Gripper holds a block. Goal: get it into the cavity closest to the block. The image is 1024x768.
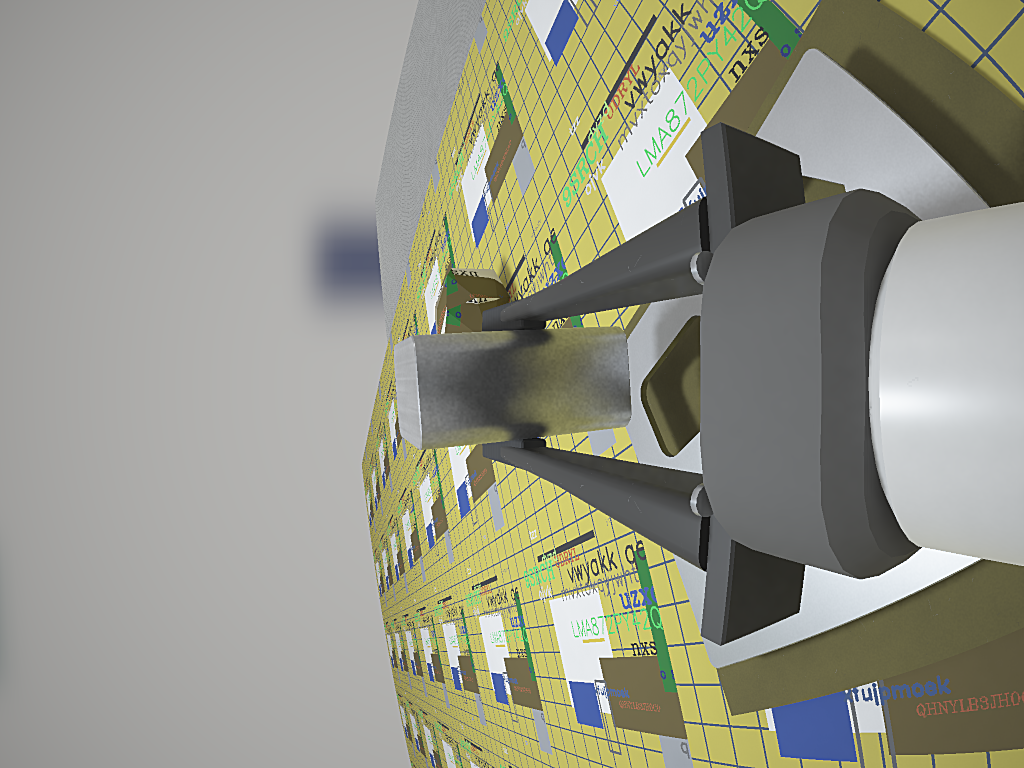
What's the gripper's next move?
Swing the block's tail end 3 degrees toward the camera, pivoting on its leading end. Roll it 35 degrees counterclockwise, as seen from its tail end. Move the block 6 mm down in the image. Then push it straight in.
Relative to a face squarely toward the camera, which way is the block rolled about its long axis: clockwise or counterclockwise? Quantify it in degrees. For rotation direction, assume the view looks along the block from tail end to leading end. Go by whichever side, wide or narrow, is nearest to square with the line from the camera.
clockwise, 2 degrees
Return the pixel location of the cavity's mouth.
(682,389)
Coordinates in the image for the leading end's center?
(594,377)
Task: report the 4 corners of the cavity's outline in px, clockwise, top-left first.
(698,305), (742,388), (666,464), (636,389)
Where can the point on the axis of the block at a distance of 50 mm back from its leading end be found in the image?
(453,388)
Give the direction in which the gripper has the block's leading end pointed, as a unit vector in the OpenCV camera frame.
[0.95, -0.07, 0.32]
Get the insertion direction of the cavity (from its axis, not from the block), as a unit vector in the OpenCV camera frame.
[0.93, -0.04, 0.36]
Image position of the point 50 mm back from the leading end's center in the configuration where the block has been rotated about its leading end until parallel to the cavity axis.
(454,383)
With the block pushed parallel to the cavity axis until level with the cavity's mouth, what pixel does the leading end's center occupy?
(681,373)
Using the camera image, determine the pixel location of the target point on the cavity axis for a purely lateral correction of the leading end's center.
(595,394)
